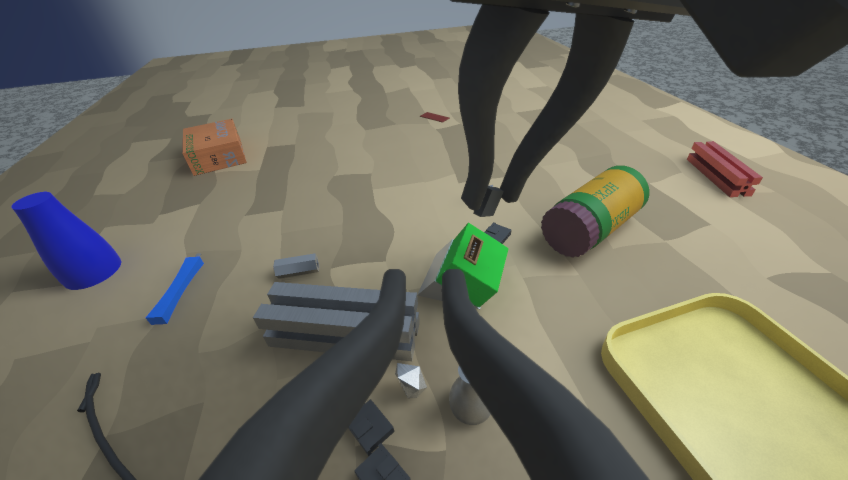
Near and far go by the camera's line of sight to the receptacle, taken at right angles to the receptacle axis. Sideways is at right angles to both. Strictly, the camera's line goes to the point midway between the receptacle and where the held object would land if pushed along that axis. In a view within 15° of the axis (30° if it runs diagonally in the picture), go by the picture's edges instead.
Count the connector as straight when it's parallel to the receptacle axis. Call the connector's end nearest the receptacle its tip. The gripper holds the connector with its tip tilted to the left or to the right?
The tip is tilted to the right.

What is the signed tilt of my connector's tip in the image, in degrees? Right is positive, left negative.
18.2°

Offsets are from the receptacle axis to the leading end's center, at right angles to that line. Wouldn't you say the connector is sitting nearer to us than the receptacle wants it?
Yes

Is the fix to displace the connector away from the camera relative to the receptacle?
Yes

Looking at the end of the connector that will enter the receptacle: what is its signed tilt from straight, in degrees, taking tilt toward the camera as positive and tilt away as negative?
24.0°

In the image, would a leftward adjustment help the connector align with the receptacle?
No

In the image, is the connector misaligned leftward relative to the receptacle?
Yes

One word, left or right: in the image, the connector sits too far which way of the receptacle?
left
